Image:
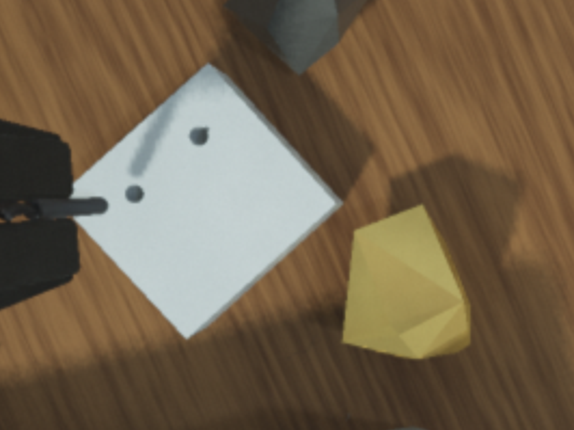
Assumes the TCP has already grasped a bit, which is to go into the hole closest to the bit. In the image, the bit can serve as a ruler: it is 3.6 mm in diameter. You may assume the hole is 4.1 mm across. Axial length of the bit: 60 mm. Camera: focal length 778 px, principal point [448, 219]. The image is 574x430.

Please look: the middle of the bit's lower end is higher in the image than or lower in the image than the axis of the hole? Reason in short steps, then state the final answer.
Leading end at [100, 205], hole at [134, 193]
Gap along the axis ≈ 9.4 mm
Pushed straight in, it lands at [118, 205]
Its miss has a component of 11.7 px toward the bottom of the picture
Scale that way ≈ 4.63 px/mm
Offset = 11.7 / 4.63 = 2.5 mm
So: lower
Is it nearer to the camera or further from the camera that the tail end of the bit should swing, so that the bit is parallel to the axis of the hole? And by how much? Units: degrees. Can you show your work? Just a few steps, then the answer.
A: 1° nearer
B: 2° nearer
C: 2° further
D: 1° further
Leading end at [100, 205]
30 mm back along its center line: [21, 210]
If it were straight, that would be at [26, 206]
The difference has a component of 5.1 px further from the camera
At about 6.16 px/mm, that's 5.1 / 6.16 = 0.8 mm
Its tail end leans asin(0.8 / 30) = 2° that way, so its leading end points nearer to the camera
So: B
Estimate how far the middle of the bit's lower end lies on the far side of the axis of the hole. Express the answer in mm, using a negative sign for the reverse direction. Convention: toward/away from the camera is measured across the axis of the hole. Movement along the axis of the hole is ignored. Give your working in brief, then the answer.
Leading end at [100, 205], hole at [134, 193]
Gap along the axis ≈ 9.4 mm
Pushed straight in, it lands at [118, 205]
Its miss has a component of 16.1 px further from the camera
Scale that way ≈ 4.7 px/mm
Offset = 16.1 / 4.7 = 3.4 mm
So: 3.4
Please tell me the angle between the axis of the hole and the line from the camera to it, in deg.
20°
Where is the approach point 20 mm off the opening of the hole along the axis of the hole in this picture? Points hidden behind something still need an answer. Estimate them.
[96, 192]
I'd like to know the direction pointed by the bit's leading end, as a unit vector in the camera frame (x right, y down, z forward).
[-0.01, -0.04, 1.00]
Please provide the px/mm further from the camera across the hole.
4.7
